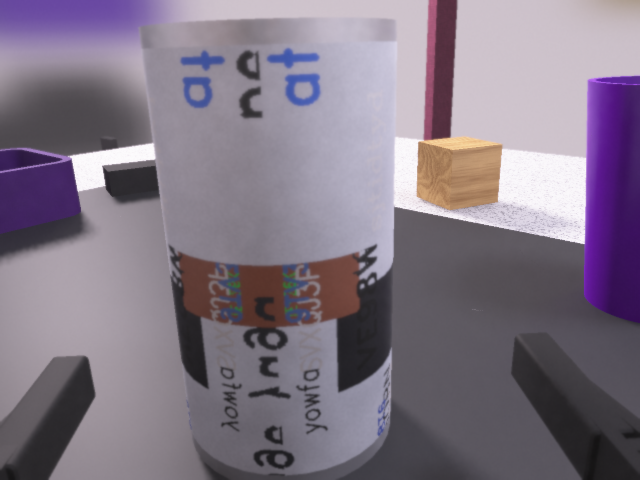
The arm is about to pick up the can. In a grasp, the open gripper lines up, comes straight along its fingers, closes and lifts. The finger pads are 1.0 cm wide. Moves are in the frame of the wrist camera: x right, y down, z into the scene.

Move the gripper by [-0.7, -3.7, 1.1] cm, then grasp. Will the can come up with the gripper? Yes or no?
Yes

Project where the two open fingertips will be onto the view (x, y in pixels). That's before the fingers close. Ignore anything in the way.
[84, 231] and [473, 214]

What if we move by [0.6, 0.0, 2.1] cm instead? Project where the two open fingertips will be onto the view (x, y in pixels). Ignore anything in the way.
[145, 358] and [508, 339]

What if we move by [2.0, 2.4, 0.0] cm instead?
[173, 470] and [590, 446]

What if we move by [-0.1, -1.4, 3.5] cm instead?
[134, 306] and [470, 290]
